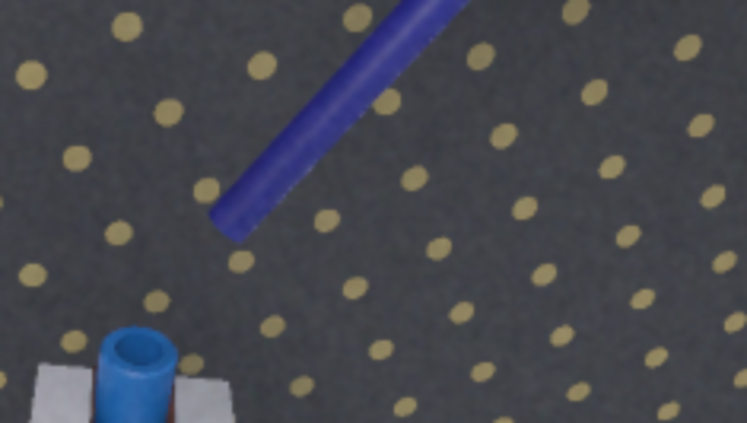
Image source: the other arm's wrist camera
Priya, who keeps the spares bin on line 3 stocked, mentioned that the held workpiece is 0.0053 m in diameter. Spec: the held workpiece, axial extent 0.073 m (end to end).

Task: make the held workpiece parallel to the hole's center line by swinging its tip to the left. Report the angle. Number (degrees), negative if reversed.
-32
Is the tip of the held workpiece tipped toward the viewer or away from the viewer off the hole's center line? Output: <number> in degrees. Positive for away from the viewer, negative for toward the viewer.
-15
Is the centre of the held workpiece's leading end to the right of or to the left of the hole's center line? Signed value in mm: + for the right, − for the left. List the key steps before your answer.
Tip at [225, 226], hole at [139, 349]
Gap along the axis ≈ 19.8 mm
Pushed straight in, it lands at [201, 356]
Its miss has a component of 62.4 px to the right
Scale that way ≈ 8.04 px/mm
Offset = 62.4 / 8.04 = 7.8 mm
So: 7.8
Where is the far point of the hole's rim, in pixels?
[142, 334]
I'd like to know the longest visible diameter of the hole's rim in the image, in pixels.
49
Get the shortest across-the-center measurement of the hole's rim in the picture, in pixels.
32
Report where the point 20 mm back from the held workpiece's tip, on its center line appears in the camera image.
[347, 95]
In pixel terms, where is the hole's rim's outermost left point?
[115, 345]
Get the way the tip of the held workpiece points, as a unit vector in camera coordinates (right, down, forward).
[-0.63, 0.66, 0.40]
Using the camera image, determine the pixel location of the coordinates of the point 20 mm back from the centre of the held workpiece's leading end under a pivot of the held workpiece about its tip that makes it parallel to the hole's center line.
[254, 69]
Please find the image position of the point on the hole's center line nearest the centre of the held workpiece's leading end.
[157, 218]
